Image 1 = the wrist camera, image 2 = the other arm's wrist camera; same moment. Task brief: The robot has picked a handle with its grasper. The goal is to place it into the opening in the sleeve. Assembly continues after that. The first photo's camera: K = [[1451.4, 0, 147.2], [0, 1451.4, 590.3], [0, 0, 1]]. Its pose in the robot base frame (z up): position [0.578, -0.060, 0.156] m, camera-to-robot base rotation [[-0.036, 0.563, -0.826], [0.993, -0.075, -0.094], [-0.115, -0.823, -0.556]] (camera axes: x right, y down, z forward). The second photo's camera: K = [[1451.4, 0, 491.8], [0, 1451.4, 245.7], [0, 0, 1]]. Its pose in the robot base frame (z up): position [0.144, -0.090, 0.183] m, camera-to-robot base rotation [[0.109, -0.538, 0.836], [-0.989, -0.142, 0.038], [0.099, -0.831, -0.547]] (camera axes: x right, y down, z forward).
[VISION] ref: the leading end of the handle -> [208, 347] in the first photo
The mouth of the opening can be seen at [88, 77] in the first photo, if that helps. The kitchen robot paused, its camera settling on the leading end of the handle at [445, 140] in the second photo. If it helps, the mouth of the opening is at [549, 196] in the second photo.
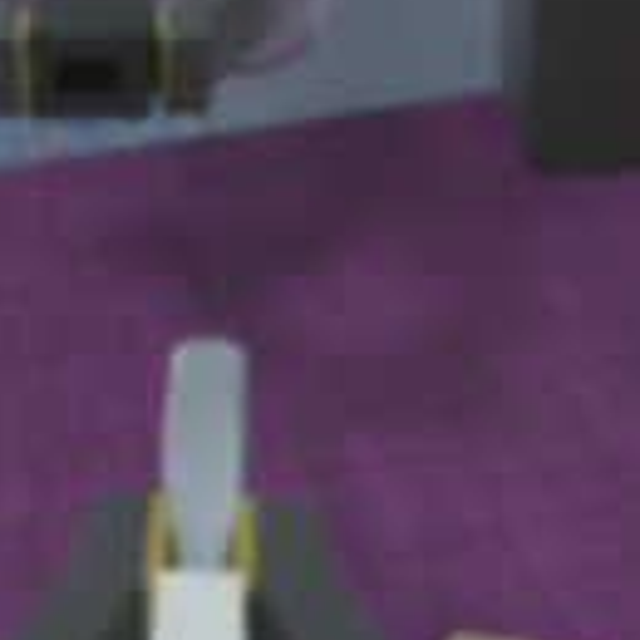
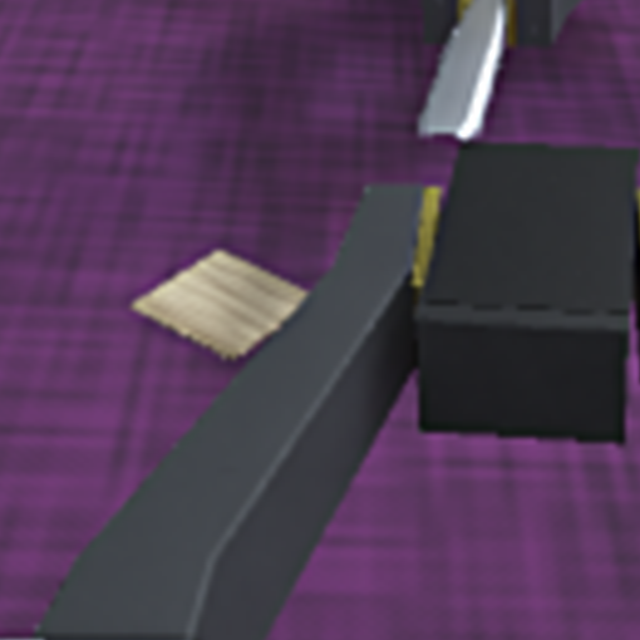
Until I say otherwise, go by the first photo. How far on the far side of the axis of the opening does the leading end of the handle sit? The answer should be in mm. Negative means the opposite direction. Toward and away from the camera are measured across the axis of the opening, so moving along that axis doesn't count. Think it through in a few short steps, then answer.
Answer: The first photo: leading end at [208, 347], opening at [88, 77]
The second photo: leading end at [445, 140], opening at [549, 196]
Let g be the gap along the axis, d the offset away from the first photo's camera, and s the offset to the right in the first photo
s ≈ 25.5 mm
In the first photo it looks 33.5 mm out along the axis: 0.26 g + 0.95 d - 0.17 s = 33.5
In the second photo it looks 7.1 mm out along the axis: 0.52 g - 0.83 d - 0.2 s = 7.1
Solving: g = 60.6 mm, d = 23.2 mm
=> 23.2

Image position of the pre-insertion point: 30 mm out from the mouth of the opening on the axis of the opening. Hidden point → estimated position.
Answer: [75, 125]

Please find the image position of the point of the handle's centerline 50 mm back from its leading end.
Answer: [202, 510]

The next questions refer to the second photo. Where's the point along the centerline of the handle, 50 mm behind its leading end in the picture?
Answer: [482, 24]

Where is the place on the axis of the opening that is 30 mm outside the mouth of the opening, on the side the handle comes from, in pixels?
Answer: [564, 92]

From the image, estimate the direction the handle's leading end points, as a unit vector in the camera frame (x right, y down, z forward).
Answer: [-0.12, 0.54, -0.84]

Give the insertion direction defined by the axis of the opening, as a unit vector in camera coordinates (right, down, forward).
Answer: [-0.11, 0.54, -0.83]

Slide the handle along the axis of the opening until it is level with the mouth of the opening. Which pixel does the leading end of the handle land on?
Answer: [386, 346]

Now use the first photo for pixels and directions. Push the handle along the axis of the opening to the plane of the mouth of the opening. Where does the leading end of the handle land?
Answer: [208, 215]

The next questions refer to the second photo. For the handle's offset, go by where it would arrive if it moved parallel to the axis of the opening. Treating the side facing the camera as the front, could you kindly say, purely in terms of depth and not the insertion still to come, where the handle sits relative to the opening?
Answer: Behind it

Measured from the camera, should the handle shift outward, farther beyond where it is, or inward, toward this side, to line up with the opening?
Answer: Inward
